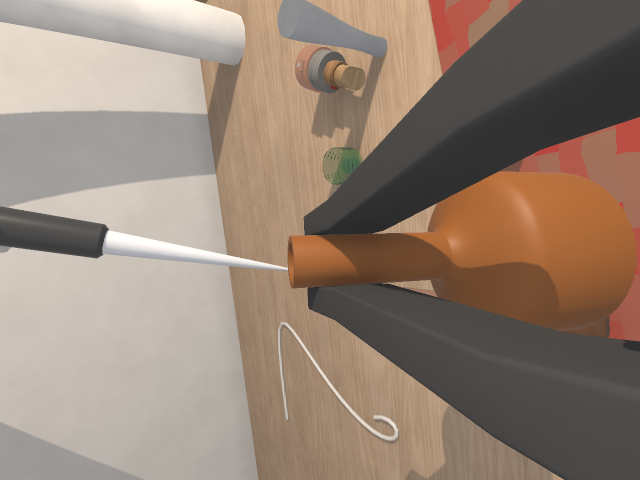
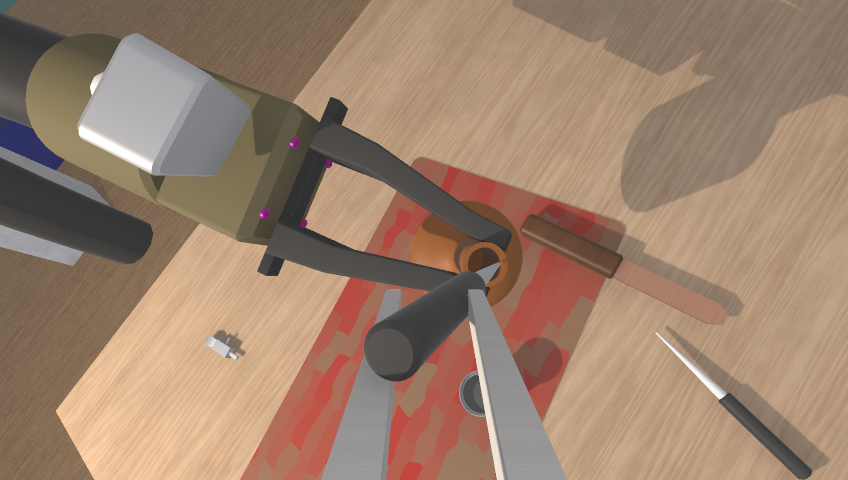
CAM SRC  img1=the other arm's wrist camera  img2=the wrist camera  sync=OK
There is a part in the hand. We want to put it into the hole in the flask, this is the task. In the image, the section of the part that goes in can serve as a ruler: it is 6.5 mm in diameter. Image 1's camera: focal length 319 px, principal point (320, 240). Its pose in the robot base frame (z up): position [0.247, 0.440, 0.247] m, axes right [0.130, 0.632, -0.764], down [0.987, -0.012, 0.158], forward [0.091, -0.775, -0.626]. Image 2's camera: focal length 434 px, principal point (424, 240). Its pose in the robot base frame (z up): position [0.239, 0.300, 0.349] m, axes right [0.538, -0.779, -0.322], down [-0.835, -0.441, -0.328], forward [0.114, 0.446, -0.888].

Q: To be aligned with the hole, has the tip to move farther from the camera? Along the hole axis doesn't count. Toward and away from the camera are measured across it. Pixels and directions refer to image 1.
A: No
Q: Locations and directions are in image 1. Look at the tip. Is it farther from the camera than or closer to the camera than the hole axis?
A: Farther
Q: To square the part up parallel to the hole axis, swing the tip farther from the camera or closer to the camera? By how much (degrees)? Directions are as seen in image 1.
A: Closer, 15.3°
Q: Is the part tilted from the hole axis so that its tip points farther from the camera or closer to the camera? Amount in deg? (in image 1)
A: Farther, 15.3°
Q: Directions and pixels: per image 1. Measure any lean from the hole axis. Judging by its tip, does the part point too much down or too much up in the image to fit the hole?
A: down
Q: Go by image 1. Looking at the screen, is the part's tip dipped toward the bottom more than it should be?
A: Yes
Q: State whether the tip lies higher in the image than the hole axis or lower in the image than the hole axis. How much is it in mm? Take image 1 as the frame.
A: Lower, 2 mm
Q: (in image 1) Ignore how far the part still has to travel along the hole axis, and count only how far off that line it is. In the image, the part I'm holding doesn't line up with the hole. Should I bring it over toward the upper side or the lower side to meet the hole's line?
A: upper
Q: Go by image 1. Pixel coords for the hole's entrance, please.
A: (290, 262)
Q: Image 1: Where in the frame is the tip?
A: (287, 269)
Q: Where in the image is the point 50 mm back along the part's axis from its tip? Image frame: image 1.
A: (118, 243)
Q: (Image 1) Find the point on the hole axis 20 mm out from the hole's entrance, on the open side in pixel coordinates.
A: (227, 264)
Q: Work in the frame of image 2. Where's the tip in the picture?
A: (498, 263)
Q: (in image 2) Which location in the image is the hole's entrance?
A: (485, 264)
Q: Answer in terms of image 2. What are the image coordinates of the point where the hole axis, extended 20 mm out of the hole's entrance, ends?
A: (493, 268)
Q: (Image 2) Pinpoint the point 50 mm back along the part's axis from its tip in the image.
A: (471, 285)
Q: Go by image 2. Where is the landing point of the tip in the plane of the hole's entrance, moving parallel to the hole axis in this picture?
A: (498, 263)
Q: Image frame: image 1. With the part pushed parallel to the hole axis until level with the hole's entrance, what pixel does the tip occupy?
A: (289, 269)
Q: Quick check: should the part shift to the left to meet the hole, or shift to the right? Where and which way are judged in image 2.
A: It should shift to the left.
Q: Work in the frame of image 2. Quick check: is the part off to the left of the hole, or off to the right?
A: It's off to the right.
